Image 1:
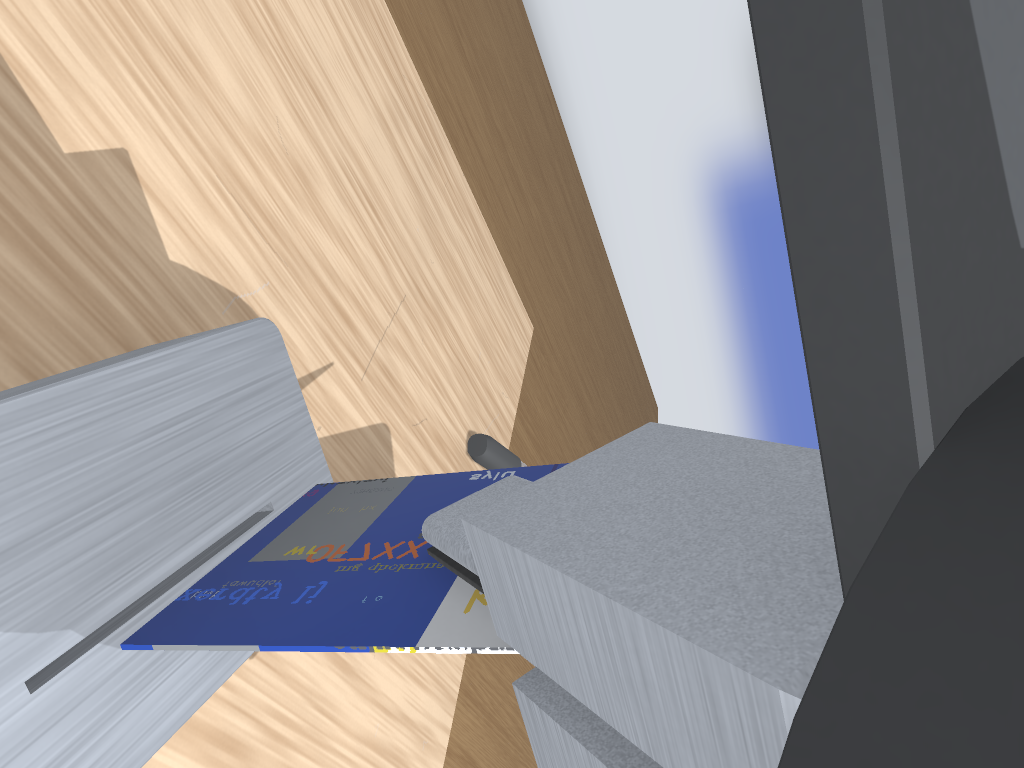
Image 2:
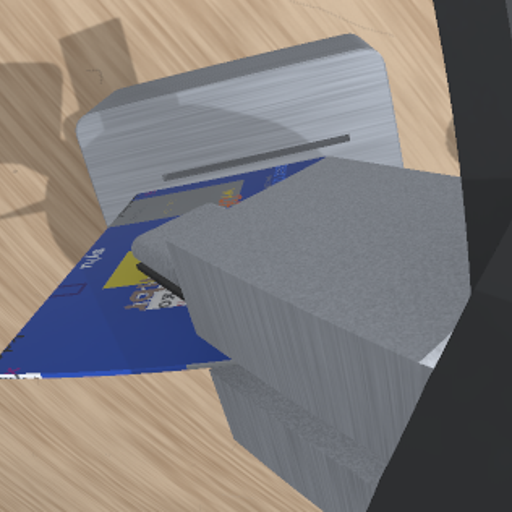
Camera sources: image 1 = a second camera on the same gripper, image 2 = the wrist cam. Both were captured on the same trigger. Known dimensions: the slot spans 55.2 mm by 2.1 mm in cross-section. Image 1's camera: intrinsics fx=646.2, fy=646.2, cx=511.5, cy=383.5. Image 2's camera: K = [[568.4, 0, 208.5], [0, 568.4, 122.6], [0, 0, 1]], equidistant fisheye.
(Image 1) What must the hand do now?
Tilt the held plastic card's rear end 4° nearer to the camera, pivoting on its tip. Shift the held plastic card 4.0 mm toward the bottom of the picture and 5.8 mm nearer to the camera. Then guide it straight in.
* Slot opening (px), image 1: (176,577)
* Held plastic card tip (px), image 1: (238,549)
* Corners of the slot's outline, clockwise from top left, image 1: (26,680), (270,502), (273,510), (32,693)
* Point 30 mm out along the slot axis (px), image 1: (308,567)
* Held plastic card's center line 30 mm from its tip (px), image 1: (380,543)
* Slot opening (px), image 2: (254,158)
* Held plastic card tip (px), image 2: (229,177)
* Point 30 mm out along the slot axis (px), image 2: (250,200)
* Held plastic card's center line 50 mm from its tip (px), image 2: (193,258)
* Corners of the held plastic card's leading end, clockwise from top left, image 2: (141,192), (321,156), (322,160), (142,195)
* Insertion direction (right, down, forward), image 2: [0.11, -0.26, 0.96]
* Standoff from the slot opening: 9.0 mm
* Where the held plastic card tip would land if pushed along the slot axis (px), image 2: (231,166)
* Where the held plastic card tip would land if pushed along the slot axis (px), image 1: (202,553)
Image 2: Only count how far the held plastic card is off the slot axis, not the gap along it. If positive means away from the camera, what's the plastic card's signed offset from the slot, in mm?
+3.4 mm
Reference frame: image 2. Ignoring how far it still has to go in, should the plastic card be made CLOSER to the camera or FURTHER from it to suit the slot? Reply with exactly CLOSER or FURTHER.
CLOSER
